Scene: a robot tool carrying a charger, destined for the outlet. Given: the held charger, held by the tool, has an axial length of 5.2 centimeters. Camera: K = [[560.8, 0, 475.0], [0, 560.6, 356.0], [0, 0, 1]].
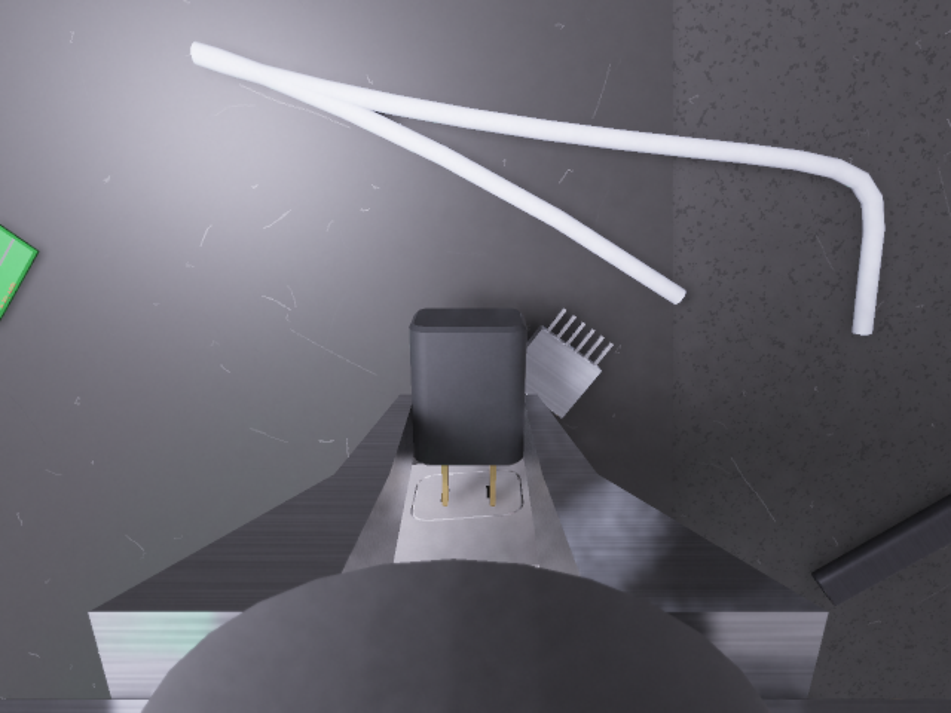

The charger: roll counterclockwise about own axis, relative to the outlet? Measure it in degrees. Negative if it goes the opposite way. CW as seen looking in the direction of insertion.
0
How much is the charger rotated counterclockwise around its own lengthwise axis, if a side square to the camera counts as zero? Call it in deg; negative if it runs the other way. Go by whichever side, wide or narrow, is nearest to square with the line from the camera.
-1
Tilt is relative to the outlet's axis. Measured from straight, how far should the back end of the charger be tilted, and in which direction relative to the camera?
2°, away from the camera
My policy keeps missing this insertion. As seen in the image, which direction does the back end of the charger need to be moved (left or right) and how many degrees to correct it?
Left, 5 degrees
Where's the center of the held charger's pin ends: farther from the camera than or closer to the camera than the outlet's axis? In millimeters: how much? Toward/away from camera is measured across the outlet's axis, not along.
5 mm closer
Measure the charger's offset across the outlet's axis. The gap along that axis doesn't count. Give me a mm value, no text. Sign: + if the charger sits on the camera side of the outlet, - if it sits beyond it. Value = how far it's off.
5
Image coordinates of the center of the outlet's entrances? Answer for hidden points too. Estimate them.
(467, 493)
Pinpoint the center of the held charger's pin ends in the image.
(469, 500)
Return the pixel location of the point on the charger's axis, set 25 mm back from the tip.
(468, 416)
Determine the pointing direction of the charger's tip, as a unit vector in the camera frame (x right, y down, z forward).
[0.00, 0.95, 0.32]
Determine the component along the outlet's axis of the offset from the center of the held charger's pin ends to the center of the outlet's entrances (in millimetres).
1
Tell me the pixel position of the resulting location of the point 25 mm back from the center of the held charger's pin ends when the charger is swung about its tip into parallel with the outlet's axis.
(460, 415)
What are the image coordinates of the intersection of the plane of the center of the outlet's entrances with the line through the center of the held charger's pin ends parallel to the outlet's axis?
(469, 503)
